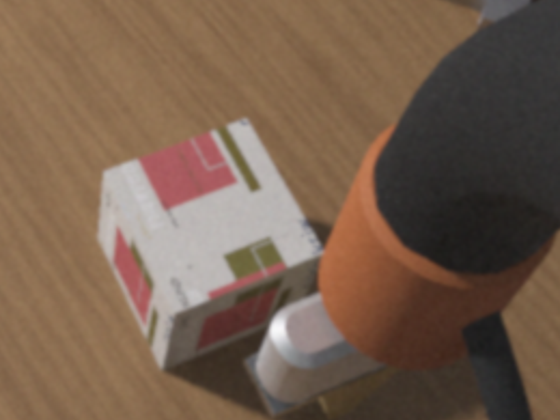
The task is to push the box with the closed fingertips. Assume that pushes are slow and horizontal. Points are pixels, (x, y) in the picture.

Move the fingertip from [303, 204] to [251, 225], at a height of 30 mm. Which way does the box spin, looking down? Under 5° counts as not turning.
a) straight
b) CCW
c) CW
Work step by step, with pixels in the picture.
In the picture, it goes mostly left.
The center of mass is at [203, 245].
The push's line passes through the center of mass.
Pushing left, through the center of mass, slides it with almost no turn.
Answer: a
